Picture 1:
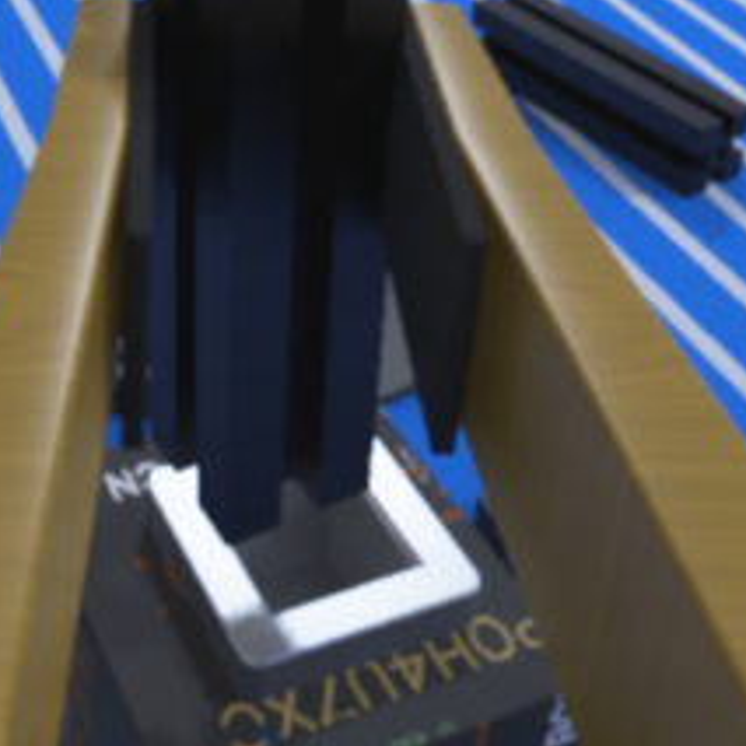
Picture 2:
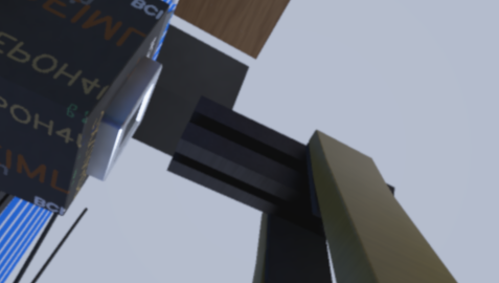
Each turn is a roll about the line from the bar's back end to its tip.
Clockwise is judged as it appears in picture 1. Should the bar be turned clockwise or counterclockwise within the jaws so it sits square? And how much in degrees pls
Clockwise, 26 degrees
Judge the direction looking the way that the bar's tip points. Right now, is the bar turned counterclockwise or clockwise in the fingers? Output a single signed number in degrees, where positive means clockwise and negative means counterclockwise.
-26
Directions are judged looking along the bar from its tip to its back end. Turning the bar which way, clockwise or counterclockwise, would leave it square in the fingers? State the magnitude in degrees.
Counterclockwise, 26 degrees
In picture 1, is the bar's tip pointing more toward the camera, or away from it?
Away
